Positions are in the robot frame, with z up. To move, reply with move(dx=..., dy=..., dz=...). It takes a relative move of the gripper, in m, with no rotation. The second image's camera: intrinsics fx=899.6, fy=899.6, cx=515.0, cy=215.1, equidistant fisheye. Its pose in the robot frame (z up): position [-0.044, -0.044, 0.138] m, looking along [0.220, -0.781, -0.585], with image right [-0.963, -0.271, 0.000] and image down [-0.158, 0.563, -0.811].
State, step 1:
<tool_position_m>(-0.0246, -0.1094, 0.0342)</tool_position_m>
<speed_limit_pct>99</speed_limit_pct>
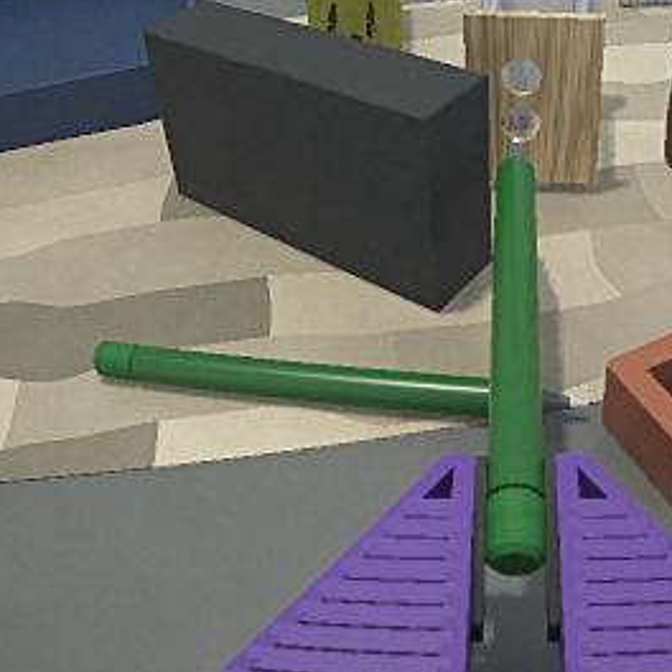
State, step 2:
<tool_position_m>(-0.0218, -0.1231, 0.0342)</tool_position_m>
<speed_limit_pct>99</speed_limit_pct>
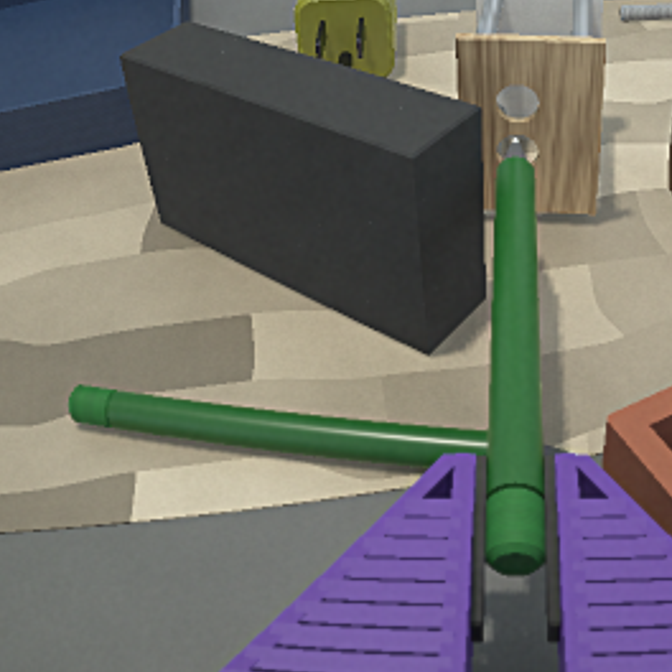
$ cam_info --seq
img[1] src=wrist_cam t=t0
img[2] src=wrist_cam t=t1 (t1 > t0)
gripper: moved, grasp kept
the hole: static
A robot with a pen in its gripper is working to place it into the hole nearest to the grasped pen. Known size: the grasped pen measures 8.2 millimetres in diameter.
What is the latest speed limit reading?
99%
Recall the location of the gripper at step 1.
(-0.0246, -0.1094, 0.0342)
